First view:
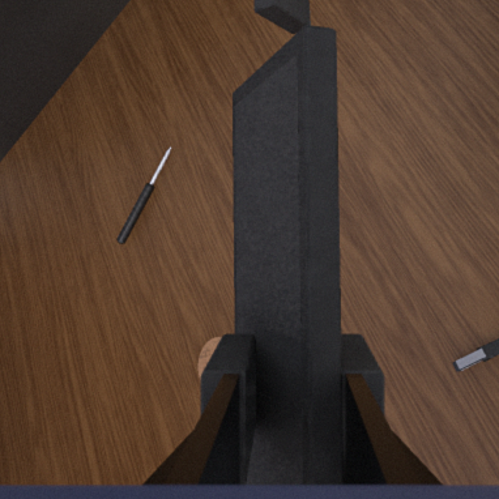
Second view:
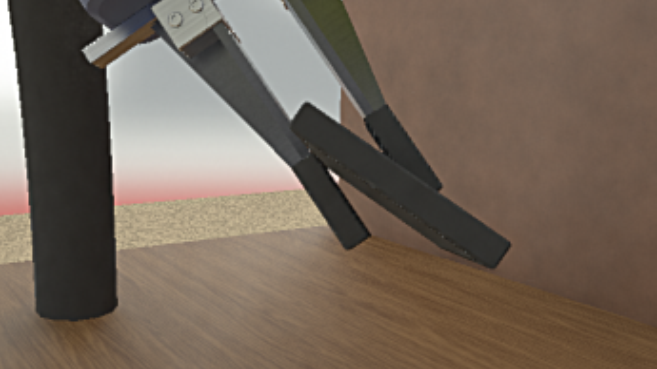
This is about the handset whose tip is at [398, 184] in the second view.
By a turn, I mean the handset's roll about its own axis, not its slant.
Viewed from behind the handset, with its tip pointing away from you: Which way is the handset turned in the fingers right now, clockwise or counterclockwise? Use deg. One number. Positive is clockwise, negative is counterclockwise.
21
